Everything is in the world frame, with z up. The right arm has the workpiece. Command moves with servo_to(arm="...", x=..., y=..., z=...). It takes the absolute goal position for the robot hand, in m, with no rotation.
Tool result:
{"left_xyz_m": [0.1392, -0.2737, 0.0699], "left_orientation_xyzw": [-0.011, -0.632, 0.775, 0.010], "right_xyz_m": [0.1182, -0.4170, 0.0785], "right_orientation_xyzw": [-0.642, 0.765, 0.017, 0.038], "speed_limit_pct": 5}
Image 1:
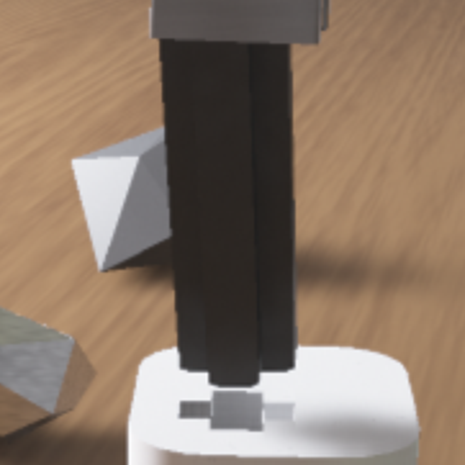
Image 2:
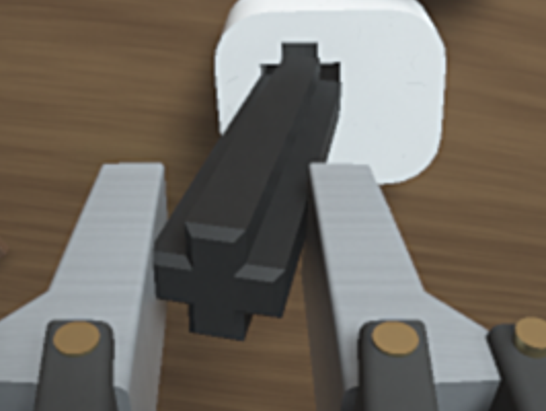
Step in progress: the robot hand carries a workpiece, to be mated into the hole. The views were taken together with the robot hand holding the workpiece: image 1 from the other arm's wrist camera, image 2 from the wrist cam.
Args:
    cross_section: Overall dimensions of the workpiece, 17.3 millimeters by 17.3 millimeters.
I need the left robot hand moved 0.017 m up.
servo_to(arm="left", x=0.1392, y=-0.2737, z=0.0869)

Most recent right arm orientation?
[-0.642, 0.765, 0.017, 0.038]
